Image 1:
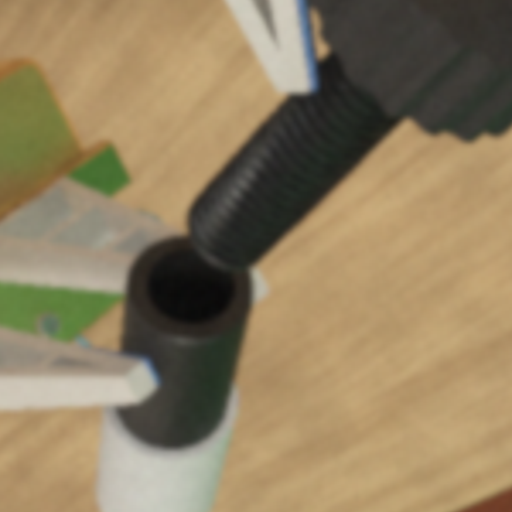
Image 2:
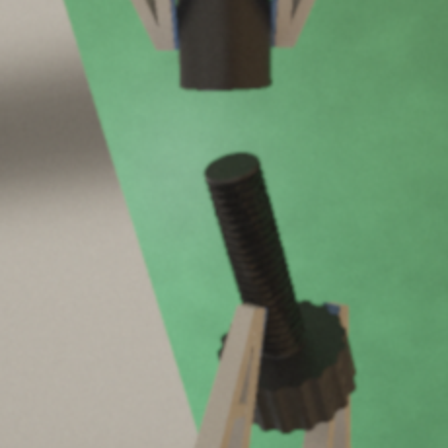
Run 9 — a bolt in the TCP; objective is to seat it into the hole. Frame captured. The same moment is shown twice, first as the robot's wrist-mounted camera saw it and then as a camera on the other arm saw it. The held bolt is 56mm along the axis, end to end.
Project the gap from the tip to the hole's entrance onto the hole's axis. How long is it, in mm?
15.7 mm
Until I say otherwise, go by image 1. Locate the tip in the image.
(225,232)
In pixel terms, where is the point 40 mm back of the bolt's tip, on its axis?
(397,52)
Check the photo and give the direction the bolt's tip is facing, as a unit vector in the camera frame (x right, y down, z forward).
[-0.54, 0.53, 0.65]
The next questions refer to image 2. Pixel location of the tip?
(231,165)
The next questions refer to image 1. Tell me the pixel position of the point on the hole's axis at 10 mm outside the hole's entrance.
(198,244)
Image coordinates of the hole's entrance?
(191,285)
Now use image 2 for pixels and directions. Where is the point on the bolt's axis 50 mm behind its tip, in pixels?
(286,361)
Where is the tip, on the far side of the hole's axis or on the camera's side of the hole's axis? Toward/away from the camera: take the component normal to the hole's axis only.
Far side
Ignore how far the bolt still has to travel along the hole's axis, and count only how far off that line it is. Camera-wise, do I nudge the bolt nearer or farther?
nearer
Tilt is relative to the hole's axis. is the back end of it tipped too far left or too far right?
right
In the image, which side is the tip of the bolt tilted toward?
Left
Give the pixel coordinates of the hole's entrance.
(225,87)
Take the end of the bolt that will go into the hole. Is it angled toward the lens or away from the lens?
Toward the lens
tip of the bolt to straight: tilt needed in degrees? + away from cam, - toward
+17°
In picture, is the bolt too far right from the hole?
Yes
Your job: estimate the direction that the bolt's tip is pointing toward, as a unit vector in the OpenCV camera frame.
[-0.27, -0.90, -0.35]
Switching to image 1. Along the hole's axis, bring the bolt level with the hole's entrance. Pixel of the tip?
(212,298)
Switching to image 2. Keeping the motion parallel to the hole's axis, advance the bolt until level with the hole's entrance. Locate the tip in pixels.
(229,86)
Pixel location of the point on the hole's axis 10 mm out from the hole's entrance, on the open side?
(226,139)
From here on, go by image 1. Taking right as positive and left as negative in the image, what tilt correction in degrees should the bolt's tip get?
21°
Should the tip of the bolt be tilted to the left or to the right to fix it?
The tip should be tilted to the right.
